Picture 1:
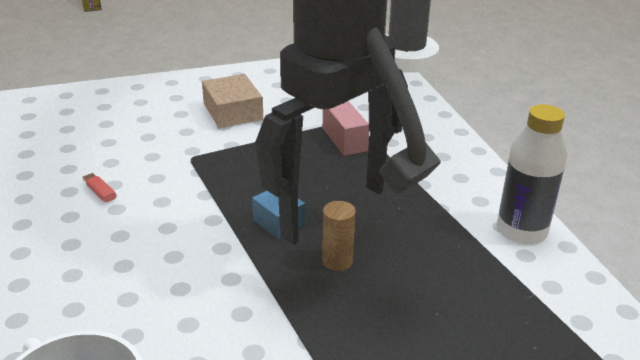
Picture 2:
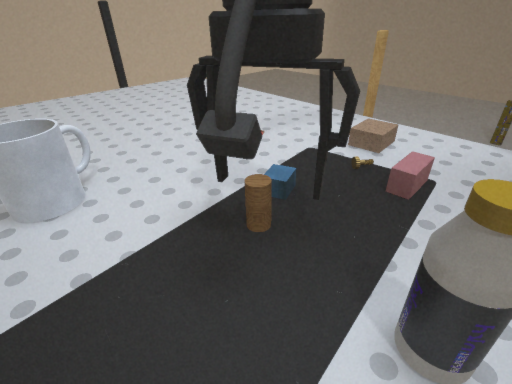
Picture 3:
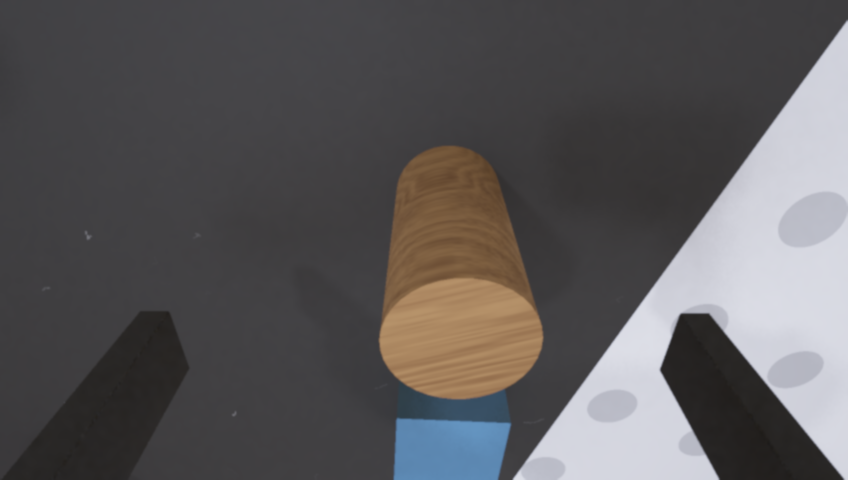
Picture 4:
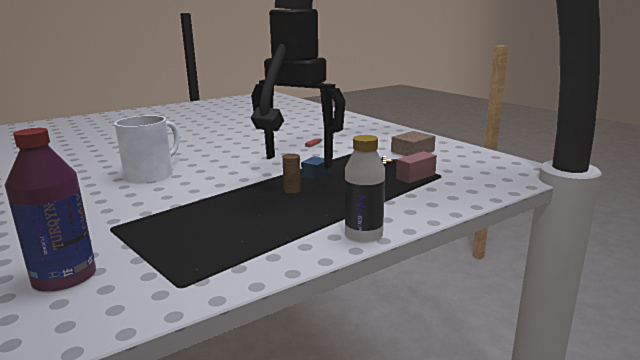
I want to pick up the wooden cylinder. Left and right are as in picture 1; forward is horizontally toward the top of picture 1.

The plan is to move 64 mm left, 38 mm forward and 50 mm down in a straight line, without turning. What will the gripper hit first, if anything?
The table
